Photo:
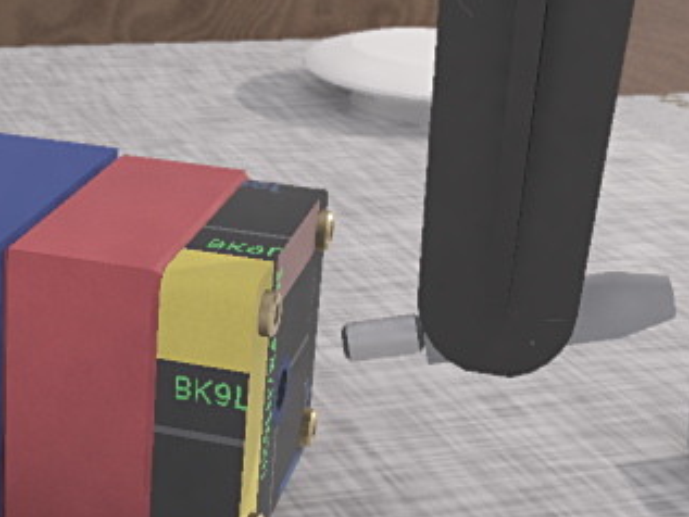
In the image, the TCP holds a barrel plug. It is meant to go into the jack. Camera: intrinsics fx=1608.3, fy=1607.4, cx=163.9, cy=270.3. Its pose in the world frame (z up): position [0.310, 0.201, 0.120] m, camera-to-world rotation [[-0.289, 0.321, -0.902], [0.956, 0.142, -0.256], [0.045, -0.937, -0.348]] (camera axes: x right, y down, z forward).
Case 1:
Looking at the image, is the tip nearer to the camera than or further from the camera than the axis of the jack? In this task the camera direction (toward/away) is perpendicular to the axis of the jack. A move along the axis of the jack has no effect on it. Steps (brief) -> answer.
Tip at (343, 343), jack at (281, 390)
Gap along the axis ≈ 8.7 mm
Pushed straight in, it lands at (281, 333)
Its miss has a component of 8.0 px nearer to the camera
Scale that way ≈ 1.26 px/mm
Offset = 8.0 / 1.26 = 6.3 mm
Answer: nearer
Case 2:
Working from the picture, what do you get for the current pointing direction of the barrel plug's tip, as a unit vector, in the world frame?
[0.19, -0.95, -0.24]
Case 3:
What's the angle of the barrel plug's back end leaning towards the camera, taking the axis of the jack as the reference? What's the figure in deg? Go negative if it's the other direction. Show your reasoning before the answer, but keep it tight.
If it were straight, the barrel plug would be seen about 82° from end-on
It's seen about 87° from end-on
Its back end leans 87 - 82 = 5° further from the camera, so its tip points nearer to the camera
Answer: -5
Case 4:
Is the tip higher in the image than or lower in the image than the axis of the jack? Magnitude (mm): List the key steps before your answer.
Tip at (343, 343), jack at (281, 390)
Gap along the axis ≈ 8.7 mm
Pushed straight in, it lands at (281, 333)
Its miss has a component of 55.5 px toward the top of the picture
Scale that way ≈ 7.08 px/mm
Offset = 55.5 / 7.08 = 7.8 mm
Answer: higher, 7.8 mm
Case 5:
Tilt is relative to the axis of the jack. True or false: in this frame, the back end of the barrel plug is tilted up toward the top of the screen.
True
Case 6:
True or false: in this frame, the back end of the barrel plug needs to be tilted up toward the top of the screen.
False
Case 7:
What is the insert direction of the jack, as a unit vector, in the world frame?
[0.00, -1.00, 0.00]
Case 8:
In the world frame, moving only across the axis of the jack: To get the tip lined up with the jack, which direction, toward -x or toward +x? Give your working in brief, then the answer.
Move toward the bottom of the picture ≈ 7.8 mm, along [0.40, 0.00, -0.92]
Move further from the camera ≈ 6.4 mm, along [-0.92, 0.00, -0.40]
x: 7.8 × 0.4 + 6.4 × -0.92 = -2.8 mm
Answer: -x
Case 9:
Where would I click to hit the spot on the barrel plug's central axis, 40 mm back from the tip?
(639, 301)
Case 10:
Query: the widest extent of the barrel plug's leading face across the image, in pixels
28 px
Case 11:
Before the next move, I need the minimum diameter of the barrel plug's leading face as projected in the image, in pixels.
1 px
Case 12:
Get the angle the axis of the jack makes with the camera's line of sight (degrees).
80°
